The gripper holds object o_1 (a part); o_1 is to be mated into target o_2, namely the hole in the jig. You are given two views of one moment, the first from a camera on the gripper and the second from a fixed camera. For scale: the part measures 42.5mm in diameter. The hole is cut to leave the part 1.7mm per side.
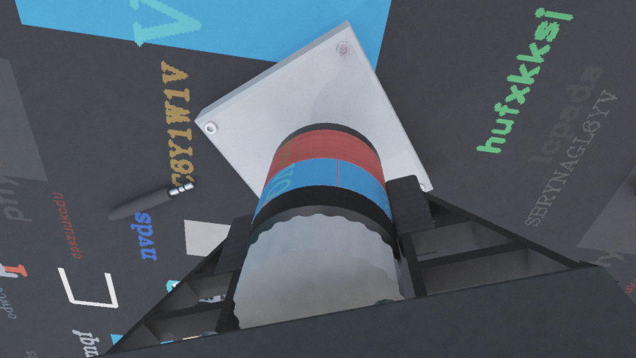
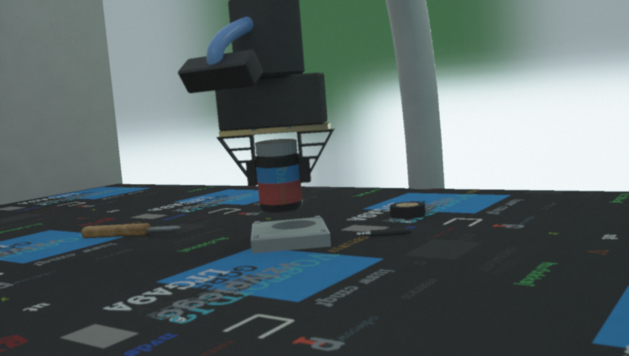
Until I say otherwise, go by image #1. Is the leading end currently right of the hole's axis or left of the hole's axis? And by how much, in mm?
Right, 2.6 mm
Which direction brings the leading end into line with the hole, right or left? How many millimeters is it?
Left, 2.6 mm
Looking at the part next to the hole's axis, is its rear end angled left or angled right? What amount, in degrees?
Left, 1°
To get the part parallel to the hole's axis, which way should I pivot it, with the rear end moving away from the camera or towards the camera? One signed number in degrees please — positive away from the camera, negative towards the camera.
3
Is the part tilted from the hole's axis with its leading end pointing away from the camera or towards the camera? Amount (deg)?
Away, 3°
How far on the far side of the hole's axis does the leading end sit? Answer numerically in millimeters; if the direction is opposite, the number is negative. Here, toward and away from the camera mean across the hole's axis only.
-17.2
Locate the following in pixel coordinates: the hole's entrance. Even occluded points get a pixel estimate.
[320, 179]
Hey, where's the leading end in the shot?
[326, 171]
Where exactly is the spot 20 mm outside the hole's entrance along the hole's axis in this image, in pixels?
[319, 206]
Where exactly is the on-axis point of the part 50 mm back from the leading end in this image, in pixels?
[321, 262]
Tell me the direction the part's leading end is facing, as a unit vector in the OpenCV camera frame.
[0.05, -0.51, 0.86]
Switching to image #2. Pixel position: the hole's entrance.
[293, 224]
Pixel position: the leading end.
[281, 208]
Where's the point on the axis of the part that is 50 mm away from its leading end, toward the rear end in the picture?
[277, 158]
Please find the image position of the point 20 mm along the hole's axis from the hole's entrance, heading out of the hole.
[292, 205]
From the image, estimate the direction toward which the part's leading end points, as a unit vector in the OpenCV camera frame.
[0.07, 0.98, 0.17]
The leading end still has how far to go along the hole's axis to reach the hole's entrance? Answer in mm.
20.0 mm
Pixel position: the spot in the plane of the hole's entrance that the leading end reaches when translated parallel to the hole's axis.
[283, 228]
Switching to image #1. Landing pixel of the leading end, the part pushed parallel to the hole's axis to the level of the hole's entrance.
[326, 146]
